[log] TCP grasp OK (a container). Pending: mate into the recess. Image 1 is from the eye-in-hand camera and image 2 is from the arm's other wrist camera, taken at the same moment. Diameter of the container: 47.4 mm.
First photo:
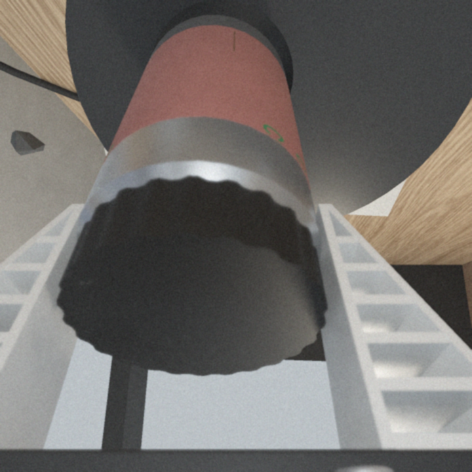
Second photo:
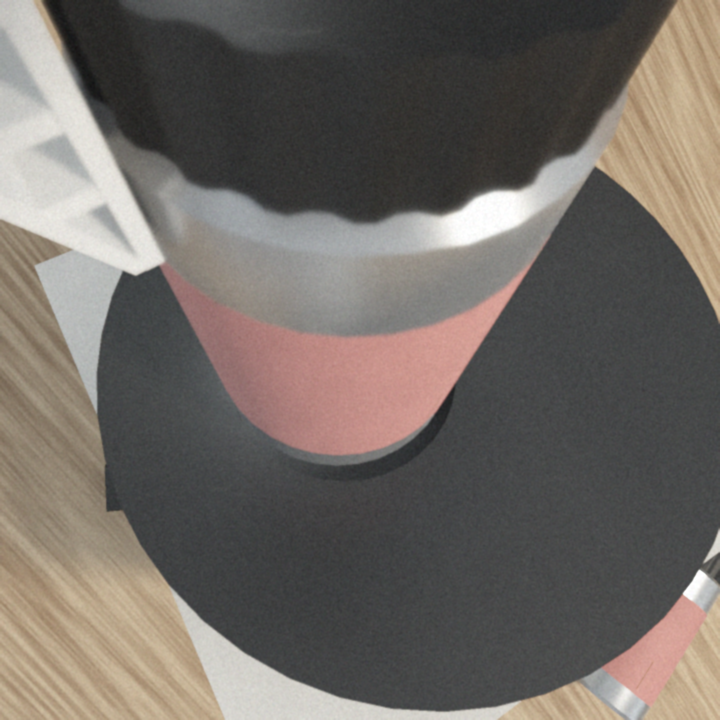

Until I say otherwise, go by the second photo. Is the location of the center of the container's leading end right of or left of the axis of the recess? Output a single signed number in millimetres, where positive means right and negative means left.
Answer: -2

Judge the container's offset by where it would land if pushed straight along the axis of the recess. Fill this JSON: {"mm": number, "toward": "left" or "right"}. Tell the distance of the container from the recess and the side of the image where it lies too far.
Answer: {"mm": 2, "toward": "left"}

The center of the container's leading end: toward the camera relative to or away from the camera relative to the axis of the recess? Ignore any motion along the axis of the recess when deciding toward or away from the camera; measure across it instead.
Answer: Toward

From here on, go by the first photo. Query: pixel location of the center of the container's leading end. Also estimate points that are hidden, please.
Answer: (217, 90)

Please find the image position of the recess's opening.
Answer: (222, 81)

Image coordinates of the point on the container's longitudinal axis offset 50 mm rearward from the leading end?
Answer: (208, 179)

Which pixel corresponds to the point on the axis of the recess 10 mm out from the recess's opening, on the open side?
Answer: (221, 93)

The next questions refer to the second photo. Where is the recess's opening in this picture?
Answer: (344, 367)

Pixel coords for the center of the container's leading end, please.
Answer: (338, 356)

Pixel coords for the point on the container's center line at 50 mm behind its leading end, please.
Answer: (345, 209)

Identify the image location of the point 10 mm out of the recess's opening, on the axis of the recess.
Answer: (345, 350)

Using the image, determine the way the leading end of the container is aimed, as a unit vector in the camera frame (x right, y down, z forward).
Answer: [-0.06, 0.38, 0.92]

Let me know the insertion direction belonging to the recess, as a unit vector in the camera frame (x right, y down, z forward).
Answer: [-0.06, 0.38, 0.92]

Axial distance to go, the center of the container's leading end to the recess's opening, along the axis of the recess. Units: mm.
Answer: 8 mm

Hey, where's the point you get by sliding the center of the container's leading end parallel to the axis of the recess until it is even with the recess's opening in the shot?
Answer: (337, 369)

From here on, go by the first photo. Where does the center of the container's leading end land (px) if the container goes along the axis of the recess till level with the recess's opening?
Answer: (217, 80)

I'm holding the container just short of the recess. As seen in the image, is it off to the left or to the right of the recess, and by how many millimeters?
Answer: To the left, 2 mm

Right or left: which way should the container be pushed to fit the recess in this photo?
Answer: It should be pushed to the right.
